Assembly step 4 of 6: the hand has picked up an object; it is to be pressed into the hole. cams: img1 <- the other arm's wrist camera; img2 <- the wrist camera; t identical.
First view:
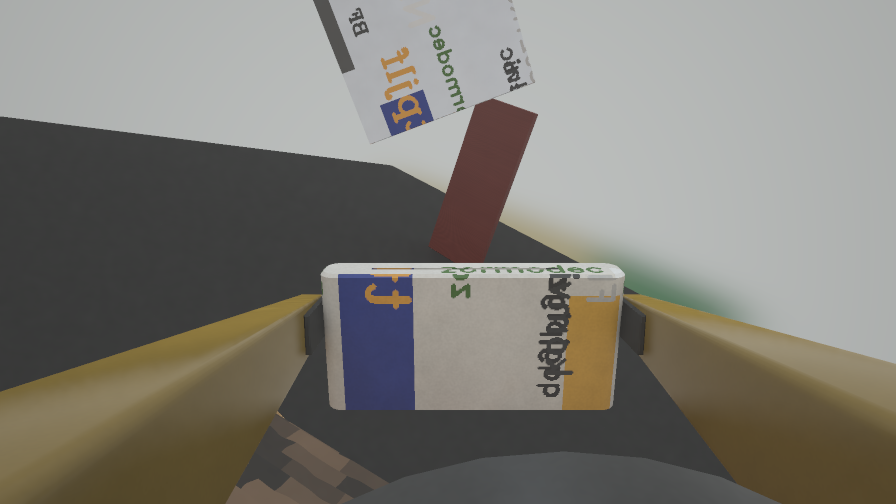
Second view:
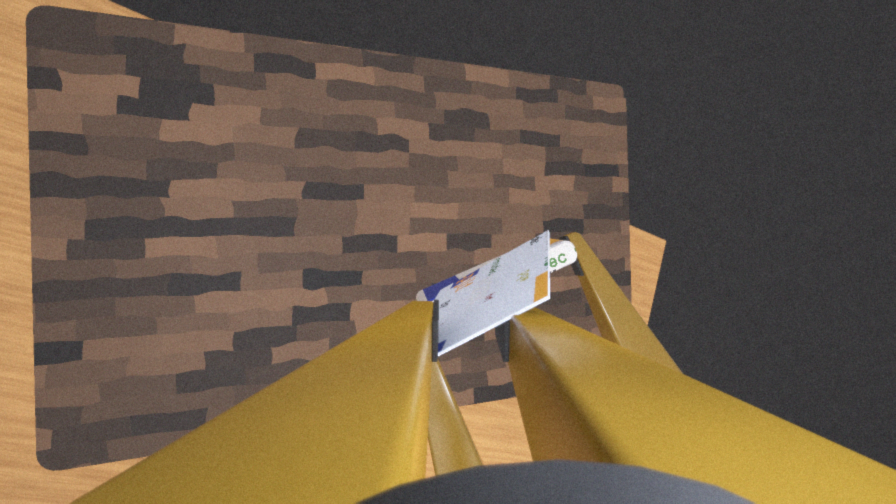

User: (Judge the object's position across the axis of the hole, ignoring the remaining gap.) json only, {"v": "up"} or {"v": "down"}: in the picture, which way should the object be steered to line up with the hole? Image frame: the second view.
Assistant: {"v": "down"}

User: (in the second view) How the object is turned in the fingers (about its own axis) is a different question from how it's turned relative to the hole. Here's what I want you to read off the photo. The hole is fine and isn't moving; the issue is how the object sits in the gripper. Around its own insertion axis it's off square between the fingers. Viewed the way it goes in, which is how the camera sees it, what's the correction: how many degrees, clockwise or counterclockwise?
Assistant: 33 degrees clockwise

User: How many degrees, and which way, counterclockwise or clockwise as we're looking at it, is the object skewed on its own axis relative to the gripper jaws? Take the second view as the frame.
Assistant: 33 degrees counterclockwise

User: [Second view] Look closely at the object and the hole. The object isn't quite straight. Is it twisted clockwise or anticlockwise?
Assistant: anticlockwise

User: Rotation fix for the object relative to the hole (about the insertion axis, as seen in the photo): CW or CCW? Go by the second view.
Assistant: CW

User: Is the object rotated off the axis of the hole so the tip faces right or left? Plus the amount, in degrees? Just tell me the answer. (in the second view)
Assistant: Right, 17°

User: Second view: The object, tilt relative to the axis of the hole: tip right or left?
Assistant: Right

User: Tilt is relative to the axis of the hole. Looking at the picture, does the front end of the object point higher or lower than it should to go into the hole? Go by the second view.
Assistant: higher
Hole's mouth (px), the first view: (465, 268)
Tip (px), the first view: (453, 113)
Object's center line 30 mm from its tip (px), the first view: (418, 11)
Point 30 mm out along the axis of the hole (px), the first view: (465, 164)
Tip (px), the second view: (493, 261)
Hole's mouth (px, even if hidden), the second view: (496, 284)
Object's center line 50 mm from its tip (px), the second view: (478, 299)
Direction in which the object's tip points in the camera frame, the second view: [0.18, -0.24, 0.95]
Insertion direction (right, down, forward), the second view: [-0.11, -0.07, 0.99]
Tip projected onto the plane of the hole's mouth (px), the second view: (476, 254)
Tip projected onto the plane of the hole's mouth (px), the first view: (452, 251)

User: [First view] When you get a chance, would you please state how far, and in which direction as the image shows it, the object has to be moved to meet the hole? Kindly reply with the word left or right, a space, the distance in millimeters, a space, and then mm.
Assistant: right 4 mm
